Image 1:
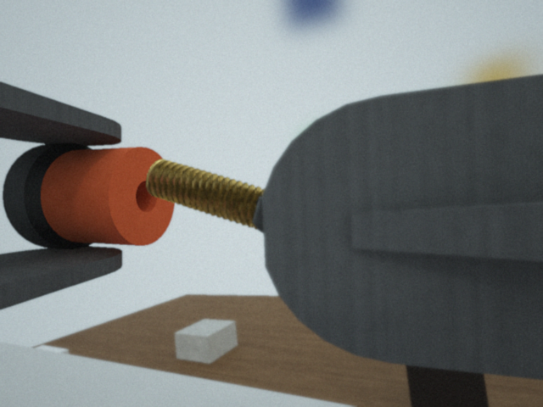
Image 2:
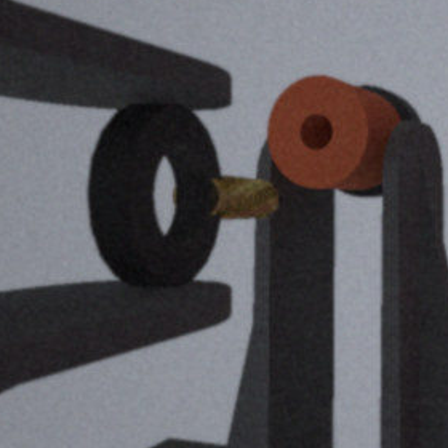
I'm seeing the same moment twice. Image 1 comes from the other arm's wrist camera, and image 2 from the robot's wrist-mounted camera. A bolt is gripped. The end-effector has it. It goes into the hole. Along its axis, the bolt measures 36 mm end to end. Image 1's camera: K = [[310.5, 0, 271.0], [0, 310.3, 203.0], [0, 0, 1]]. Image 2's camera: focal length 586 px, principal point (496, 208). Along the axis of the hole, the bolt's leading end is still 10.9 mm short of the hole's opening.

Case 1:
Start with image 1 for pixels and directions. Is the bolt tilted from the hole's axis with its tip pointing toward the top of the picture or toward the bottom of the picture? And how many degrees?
16 degrees up
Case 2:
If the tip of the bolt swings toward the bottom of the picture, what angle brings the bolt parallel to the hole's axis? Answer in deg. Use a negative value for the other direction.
16
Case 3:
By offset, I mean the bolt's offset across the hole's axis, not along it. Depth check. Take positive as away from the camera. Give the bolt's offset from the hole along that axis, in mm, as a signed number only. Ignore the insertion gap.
-11.3
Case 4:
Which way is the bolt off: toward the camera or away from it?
Toward the camera, 11.3 mm.
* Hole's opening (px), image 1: (146, 196)
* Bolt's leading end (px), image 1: (158, 177)
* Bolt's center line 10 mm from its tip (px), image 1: (217, 195)
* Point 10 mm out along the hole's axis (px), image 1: (192, 196)
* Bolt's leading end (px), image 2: (260, 198)
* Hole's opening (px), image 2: (316, 131)
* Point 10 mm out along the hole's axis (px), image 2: (280, 124)
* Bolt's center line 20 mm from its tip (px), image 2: (195, 196)
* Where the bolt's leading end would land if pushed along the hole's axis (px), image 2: (301, 198)
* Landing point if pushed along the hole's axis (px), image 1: (99, 178)
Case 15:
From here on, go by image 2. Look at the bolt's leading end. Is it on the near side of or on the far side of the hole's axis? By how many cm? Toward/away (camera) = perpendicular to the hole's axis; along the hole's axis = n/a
0.18 cm to the far side
